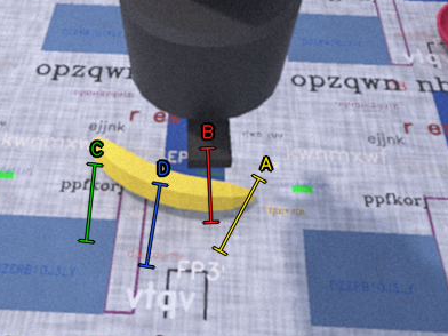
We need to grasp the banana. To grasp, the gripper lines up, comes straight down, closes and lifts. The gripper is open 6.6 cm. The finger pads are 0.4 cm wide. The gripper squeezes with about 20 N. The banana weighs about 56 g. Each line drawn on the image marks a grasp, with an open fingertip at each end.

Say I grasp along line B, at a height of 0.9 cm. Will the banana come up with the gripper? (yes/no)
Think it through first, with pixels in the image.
Open fingertips: (207, 148) and (211, 222)
Way in: clear.
The fingers overlap it by 1.5 cm from their tips.
Width at the pads: 2.6 cm
Once gripped, the pads press on it about 5° from head-on.
Weight: about 56 g
Center of mass: (162, 180), 3.7 cm horizontally from the middle of where it's gripped
The pads can hold that.
Answer: yes
